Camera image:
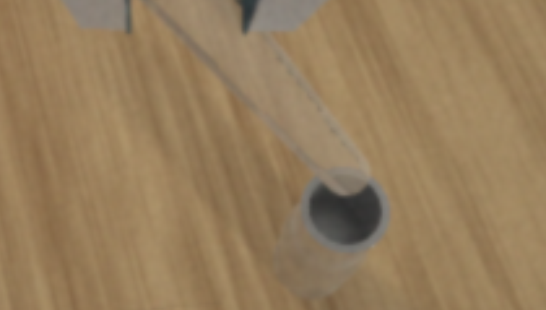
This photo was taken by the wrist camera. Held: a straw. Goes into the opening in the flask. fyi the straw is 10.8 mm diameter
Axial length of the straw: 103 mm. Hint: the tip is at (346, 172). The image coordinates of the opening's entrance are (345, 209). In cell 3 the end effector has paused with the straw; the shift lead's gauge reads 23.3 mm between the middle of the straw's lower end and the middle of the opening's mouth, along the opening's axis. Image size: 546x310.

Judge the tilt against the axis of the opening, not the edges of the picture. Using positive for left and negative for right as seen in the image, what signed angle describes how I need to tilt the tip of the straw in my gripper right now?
20°
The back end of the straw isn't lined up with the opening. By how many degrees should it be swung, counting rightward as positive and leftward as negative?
+20°
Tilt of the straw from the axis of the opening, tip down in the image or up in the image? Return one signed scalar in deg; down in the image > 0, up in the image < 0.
2
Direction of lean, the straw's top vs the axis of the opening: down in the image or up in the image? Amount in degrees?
2 degrees up
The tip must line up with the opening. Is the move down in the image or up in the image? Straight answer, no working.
down
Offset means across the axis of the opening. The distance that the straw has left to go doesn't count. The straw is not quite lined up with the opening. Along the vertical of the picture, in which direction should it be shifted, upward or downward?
Downward
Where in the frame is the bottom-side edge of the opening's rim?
(348, 244)
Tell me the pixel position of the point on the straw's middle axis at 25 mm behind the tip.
(318, 140)
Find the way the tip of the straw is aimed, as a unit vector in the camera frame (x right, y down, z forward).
[0.46, 0.35, 0.82]
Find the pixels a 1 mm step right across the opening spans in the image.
4.0
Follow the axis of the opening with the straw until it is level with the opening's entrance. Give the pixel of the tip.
(334, 194)
